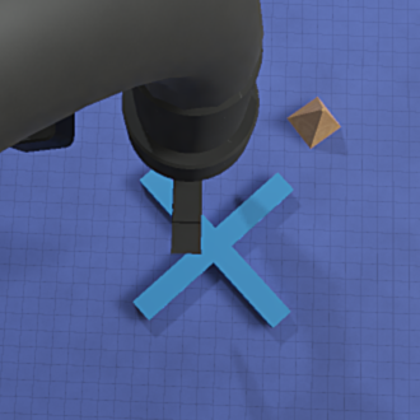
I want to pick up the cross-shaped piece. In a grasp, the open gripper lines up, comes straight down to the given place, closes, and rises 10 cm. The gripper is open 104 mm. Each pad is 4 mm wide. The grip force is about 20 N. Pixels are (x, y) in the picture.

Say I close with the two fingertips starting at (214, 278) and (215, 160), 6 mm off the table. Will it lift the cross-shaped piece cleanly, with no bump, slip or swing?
Yes.
